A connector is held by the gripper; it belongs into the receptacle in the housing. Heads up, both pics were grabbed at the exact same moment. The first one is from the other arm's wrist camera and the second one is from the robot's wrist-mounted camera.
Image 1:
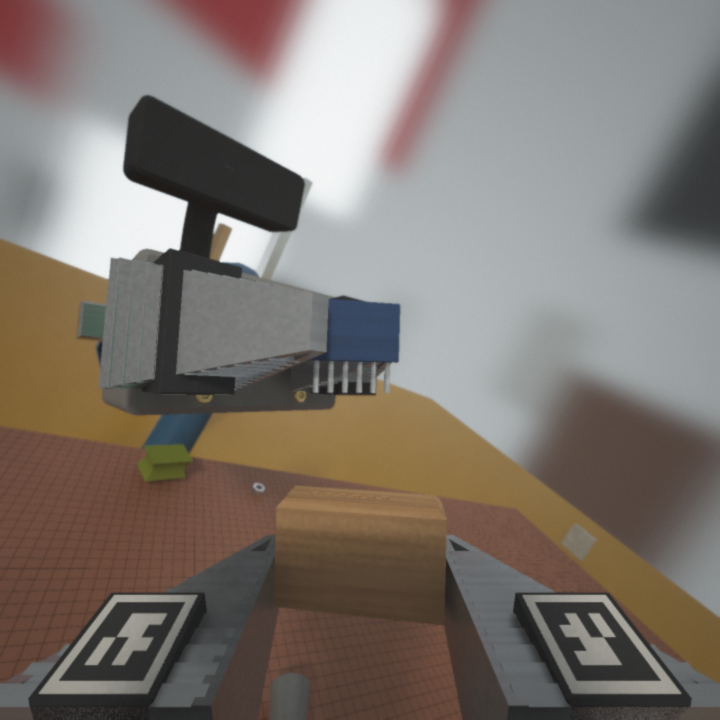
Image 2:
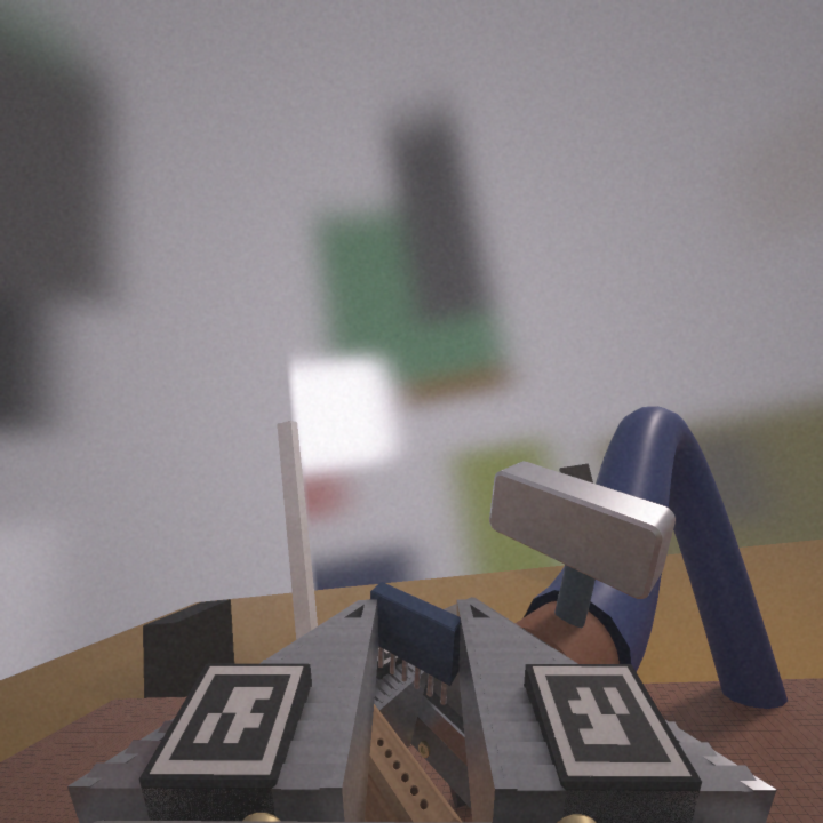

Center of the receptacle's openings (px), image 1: [349, 495]
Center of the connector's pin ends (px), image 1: [351, 392]
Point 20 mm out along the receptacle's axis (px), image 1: [351, 414]
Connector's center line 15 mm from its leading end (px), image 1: [353, 330]
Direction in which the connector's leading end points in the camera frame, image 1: [-0.03, 1.00, 0.00]
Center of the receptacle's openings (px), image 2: [400, 771]
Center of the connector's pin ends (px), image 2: [410, 682]
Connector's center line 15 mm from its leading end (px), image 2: [413, 629]
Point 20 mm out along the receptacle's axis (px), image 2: [404, 706]
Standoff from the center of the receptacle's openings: 25.7 mm
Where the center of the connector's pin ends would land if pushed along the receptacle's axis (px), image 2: [405, 766]
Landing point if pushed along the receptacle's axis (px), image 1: [349, 498]

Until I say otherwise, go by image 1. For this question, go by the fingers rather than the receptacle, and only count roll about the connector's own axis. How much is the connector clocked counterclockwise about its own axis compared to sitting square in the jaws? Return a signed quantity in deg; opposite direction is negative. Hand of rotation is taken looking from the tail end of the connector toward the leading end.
-31

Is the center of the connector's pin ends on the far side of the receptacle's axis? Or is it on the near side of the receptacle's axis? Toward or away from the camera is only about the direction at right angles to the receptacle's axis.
Near side

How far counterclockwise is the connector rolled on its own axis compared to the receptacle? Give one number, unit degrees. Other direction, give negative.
19

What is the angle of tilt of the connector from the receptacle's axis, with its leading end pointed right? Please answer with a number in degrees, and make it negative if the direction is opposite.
0
